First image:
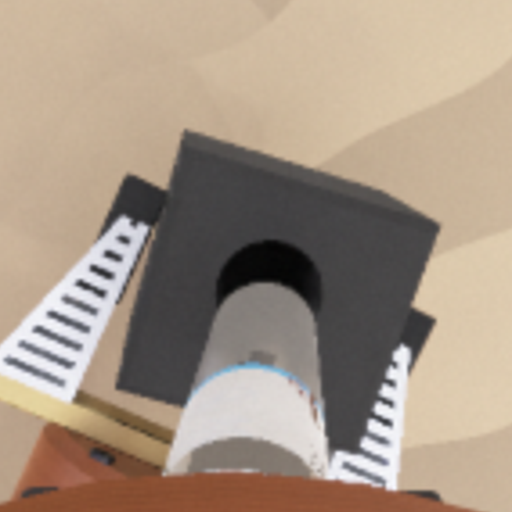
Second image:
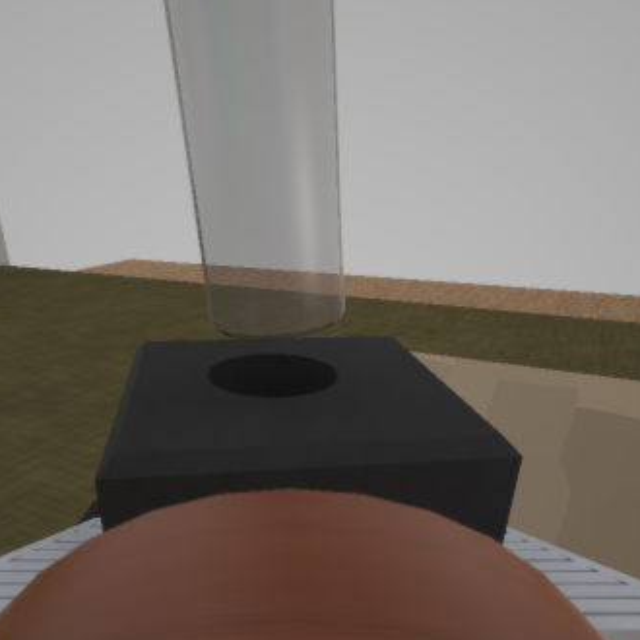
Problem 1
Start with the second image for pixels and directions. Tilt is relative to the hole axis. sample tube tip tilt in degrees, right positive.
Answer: 5
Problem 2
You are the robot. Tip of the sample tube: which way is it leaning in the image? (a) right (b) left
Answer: a
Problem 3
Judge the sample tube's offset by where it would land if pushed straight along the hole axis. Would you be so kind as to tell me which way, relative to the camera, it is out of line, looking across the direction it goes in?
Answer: Toward the camera
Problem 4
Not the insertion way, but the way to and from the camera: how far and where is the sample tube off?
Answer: 5 mm too close to the camera
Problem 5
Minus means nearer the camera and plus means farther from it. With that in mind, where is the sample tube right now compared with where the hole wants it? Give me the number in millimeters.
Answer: -5 mm
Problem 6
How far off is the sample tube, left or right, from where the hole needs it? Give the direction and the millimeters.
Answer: 1 mm right
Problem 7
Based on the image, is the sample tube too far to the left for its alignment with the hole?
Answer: No
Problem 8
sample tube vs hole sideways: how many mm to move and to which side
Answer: 1 mm, left
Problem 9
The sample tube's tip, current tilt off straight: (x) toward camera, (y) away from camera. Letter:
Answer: y
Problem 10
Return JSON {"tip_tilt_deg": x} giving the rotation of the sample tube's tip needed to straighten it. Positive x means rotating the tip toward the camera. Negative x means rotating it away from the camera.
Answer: {"tip_tilt_deg": 2}
